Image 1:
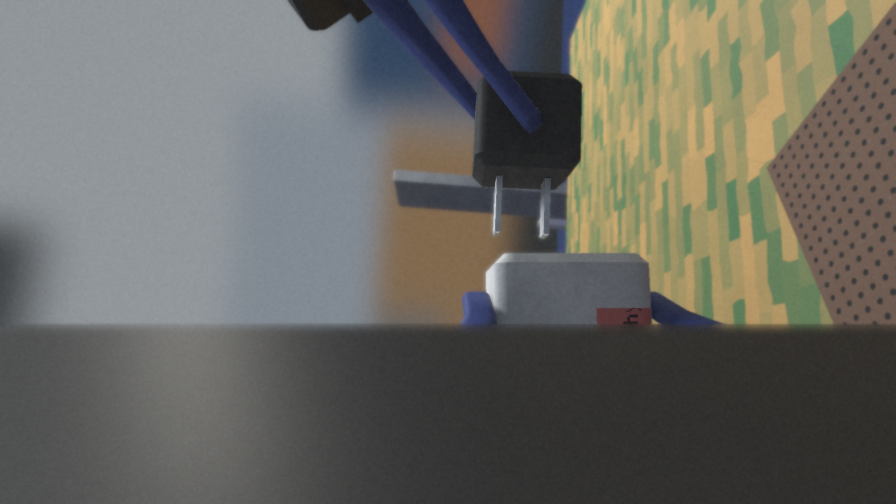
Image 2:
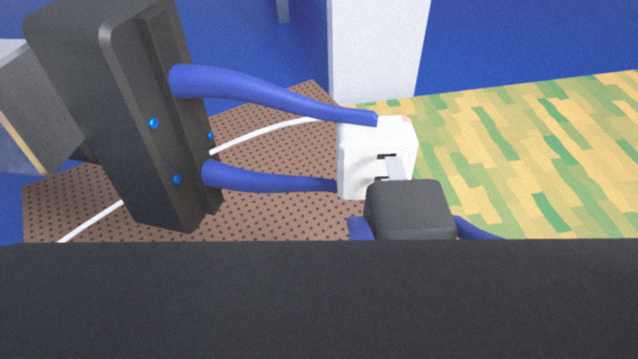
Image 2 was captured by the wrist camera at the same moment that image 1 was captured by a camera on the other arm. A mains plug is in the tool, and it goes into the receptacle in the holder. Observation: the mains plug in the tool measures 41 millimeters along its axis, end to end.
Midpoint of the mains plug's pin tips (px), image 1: x=520, y=236
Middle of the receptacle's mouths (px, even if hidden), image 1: x=542, y=261
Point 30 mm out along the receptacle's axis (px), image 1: x=540, y=150
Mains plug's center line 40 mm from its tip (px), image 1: x=525, y=93
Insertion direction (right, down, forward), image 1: [0.00, 0.99, -0.12]
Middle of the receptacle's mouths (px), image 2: x=385, y=167
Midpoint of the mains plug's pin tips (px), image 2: x=390, y=168
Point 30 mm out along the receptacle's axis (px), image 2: x=397, y=223
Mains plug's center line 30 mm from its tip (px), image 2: x=405, y=231
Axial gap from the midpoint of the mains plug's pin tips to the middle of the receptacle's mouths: 6.7 mm
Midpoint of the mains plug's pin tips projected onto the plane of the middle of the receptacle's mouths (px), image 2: x=387, y=157
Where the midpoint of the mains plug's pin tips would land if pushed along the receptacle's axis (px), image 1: x=520, y=261
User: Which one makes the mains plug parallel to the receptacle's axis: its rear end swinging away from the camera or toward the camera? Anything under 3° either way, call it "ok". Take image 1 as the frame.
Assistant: ok
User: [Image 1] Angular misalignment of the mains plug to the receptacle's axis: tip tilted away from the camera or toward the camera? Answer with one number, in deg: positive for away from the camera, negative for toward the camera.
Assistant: -1
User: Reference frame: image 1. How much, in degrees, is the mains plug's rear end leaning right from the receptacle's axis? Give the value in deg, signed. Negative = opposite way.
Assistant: 3
